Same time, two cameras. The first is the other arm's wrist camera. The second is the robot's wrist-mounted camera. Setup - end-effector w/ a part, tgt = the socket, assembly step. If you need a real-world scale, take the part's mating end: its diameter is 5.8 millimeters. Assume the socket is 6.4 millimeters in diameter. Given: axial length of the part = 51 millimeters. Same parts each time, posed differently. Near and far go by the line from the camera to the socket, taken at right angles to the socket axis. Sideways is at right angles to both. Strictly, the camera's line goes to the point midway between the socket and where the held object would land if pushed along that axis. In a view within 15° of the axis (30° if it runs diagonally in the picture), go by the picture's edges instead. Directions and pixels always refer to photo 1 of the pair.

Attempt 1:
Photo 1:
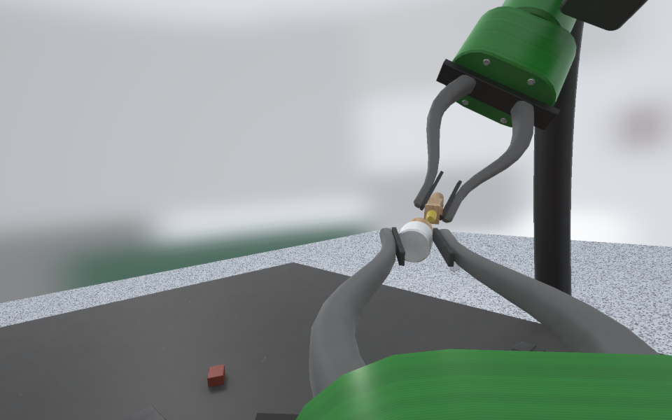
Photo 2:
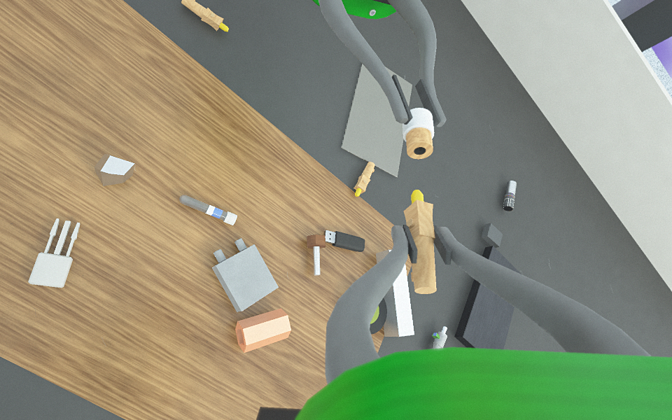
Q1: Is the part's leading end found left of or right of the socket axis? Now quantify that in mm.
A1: right, 3.3 mm
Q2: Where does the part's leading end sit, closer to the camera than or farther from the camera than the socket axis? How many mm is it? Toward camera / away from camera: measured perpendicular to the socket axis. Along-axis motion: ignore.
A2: farther, 0.5 mm
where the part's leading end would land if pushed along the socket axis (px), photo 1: [425, 233]

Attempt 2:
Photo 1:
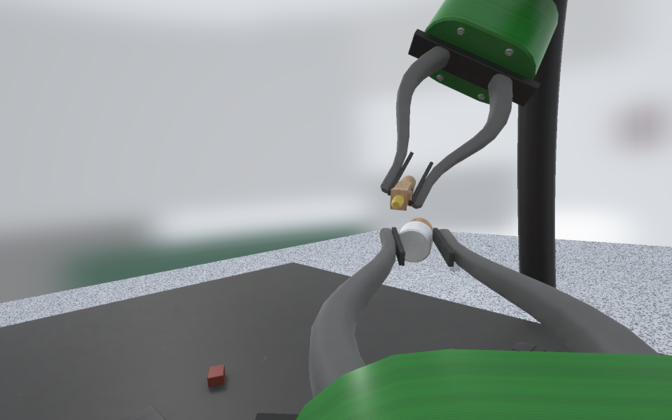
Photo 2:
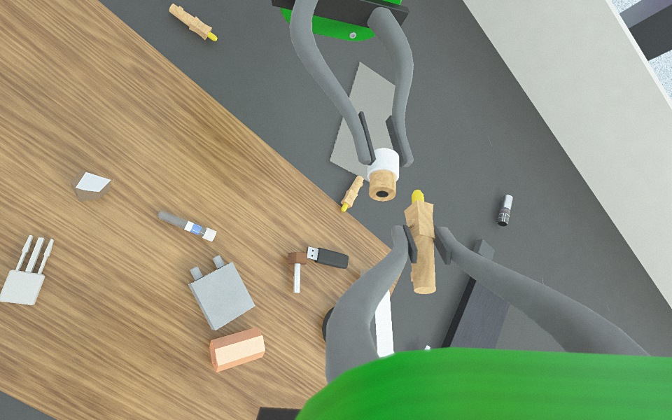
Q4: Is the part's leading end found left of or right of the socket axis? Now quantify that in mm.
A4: left, 16.9 mm
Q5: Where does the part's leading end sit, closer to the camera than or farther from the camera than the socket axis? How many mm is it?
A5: closer, 5.5 mm
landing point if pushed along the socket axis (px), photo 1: [395, 205]

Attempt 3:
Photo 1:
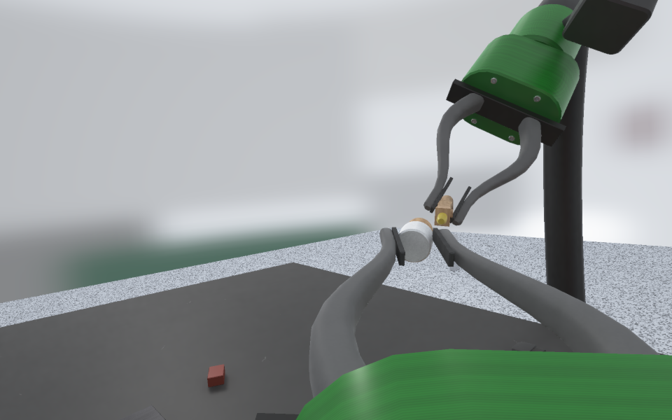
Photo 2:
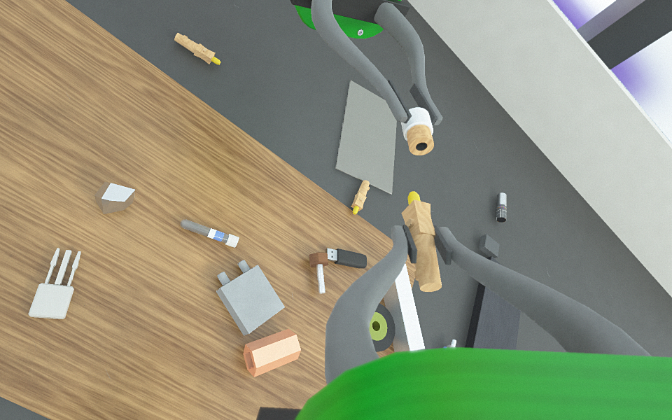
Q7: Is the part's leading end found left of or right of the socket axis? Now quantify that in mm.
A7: right, 9.5 mm
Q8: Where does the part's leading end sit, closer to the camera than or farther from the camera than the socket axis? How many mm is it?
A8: farther, 1.9 mm
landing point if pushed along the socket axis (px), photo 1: [436, 239]

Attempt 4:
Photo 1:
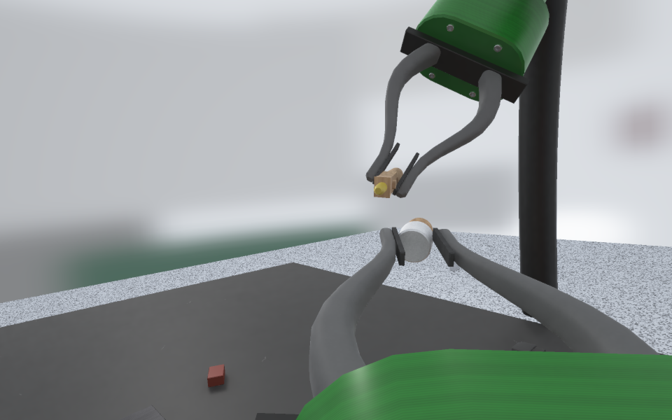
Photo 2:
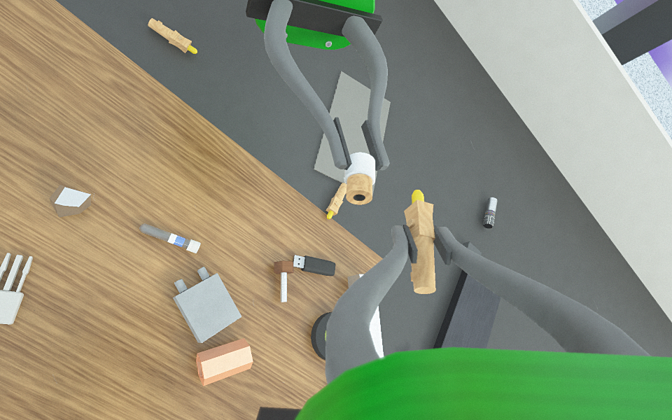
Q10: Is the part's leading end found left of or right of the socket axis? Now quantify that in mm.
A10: left, 22.6 mm
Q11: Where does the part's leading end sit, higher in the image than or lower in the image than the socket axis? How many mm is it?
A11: higher, 18.9 mm
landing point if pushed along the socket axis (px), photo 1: [377, 191]

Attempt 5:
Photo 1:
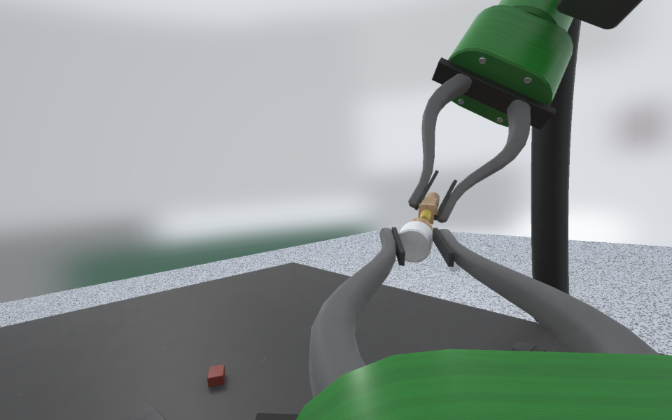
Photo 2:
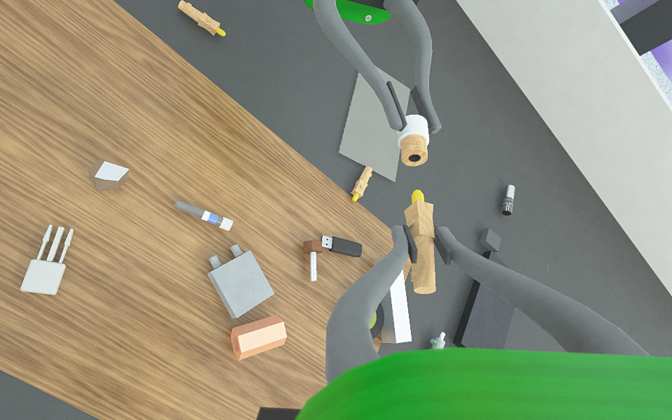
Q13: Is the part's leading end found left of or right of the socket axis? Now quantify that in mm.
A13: 0.0 mm
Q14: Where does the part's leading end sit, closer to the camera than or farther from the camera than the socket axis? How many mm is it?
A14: 0.0 mm
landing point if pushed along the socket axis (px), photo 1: [419, 230]

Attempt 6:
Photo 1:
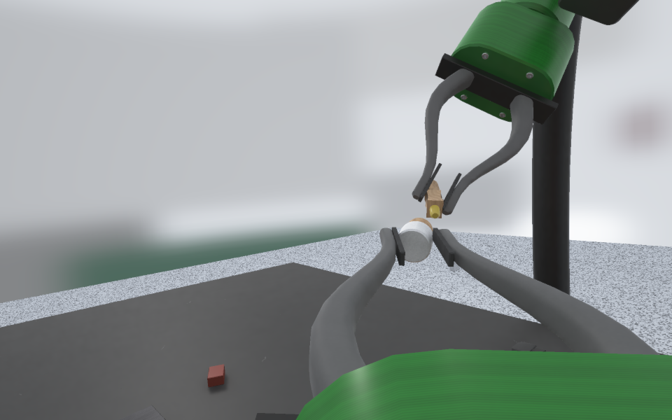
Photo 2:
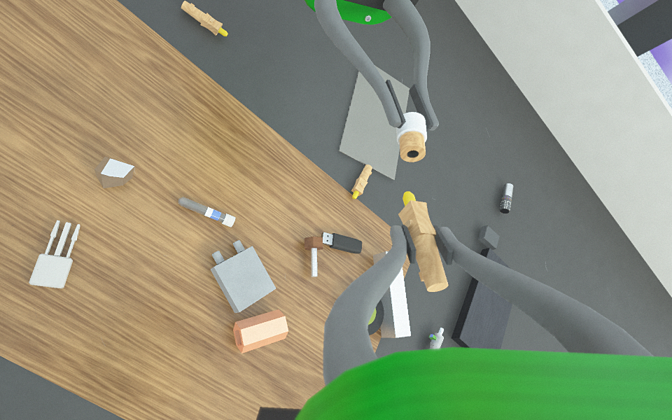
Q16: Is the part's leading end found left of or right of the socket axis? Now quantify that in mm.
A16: right, 5.1 mm
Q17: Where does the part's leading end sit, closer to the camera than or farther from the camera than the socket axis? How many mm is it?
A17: closer, 1.9 mm
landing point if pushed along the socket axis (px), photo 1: [430, 230]
